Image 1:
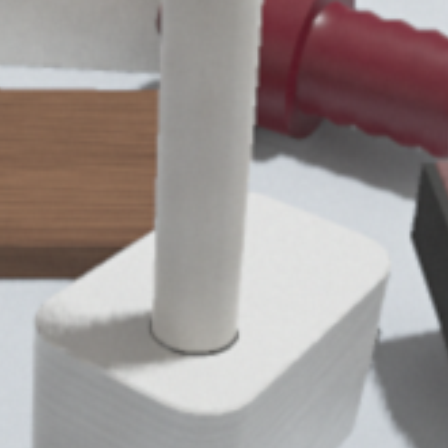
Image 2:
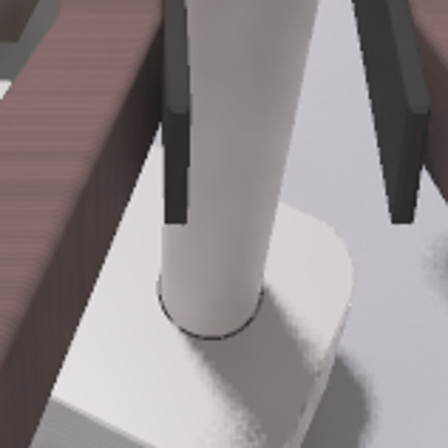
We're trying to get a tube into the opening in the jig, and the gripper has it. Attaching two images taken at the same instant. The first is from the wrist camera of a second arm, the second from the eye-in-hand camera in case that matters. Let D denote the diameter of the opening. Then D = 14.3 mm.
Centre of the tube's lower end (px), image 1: [194, 326]
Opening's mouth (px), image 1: [193, 329]
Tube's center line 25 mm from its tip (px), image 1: [202, 185]
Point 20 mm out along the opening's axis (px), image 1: [207, 219]
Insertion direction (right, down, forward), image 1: [-0.06, 0.86, 0.51]
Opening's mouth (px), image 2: [210, 288]
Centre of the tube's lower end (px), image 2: [209, 287]
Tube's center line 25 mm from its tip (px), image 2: [217, 222]
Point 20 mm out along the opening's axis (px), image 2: [216, 230]
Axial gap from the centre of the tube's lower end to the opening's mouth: 0 mm
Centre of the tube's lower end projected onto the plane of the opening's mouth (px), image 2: [209, 288]
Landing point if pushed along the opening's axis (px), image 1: [194, 329]
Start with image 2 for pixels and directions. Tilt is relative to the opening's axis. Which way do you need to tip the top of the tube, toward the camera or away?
away
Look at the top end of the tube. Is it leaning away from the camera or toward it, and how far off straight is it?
Toward the camera, 3 degrees
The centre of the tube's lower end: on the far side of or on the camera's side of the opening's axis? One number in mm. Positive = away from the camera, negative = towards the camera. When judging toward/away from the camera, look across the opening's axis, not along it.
0
